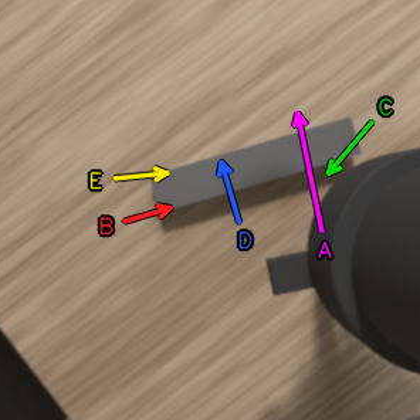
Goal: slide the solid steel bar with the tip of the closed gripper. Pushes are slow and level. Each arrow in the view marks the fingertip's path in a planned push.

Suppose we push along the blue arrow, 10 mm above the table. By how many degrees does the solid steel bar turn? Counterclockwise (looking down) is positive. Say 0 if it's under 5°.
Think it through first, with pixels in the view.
The push goes from (239, 221) to (221, 162).
In the view, it goes mostly up.
The center of mass is at (253, 165).
The push's line passes left of the center of mass.
Pushing up, left of the center of mass, turns it clockwise.
Answer: -20
